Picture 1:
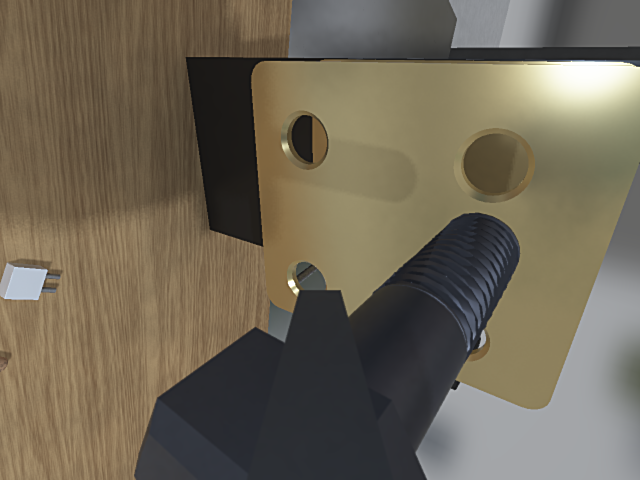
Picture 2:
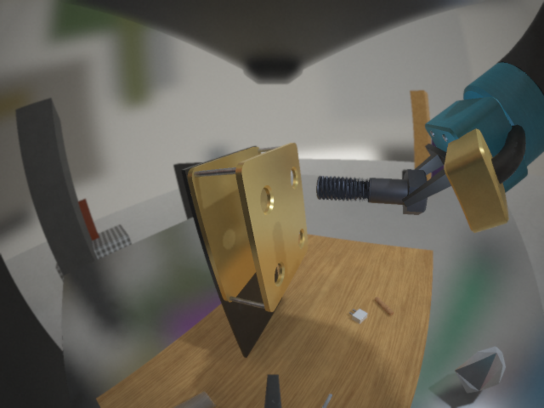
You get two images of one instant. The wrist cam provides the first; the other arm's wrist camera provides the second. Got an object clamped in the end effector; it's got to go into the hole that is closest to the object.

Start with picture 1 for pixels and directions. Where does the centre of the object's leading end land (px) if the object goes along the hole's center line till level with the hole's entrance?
(507, 199)

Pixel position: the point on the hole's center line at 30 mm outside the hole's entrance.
(470, 191)

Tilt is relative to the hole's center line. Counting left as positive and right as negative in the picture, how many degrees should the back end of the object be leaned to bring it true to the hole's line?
-4°

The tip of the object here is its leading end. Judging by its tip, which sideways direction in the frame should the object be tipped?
Left

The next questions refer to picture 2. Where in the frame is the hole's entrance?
(267, 200)

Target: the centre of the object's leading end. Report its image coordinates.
(318, 187)

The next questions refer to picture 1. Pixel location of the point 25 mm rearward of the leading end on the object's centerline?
(444, 292)

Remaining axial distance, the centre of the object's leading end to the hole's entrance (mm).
42.4 mm

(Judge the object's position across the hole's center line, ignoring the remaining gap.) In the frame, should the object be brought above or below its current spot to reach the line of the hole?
Above

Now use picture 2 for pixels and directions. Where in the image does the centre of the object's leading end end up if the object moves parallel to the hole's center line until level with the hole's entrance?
(271, 188)

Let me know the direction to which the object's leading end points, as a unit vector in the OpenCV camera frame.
[-0.91, -0.06, 0.40]

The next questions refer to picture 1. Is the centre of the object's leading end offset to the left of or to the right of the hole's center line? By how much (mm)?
6.8 mm right

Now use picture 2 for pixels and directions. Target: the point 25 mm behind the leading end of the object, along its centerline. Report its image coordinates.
(349, 189)

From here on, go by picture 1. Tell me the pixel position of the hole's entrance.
(492, 166)

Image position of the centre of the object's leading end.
(479, 248)

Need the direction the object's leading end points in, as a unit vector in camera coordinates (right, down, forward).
[0.59, -0.35, 0.72]
